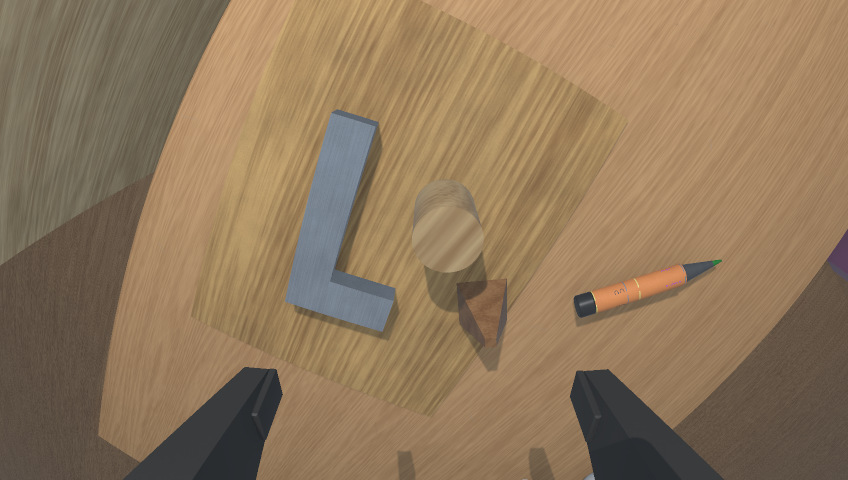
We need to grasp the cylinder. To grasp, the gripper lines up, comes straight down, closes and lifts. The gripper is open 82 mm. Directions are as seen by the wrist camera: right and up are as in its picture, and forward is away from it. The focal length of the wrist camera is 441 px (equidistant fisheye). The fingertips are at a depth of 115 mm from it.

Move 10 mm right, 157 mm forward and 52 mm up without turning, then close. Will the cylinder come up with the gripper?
Yes
